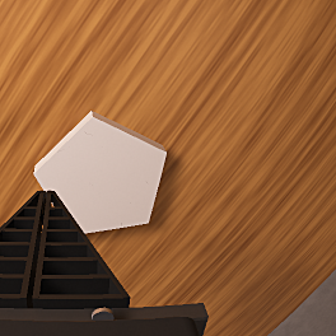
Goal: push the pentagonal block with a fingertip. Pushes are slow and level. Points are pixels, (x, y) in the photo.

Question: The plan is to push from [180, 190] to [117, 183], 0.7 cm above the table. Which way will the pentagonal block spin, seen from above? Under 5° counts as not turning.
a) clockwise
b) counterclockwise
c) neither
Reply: c
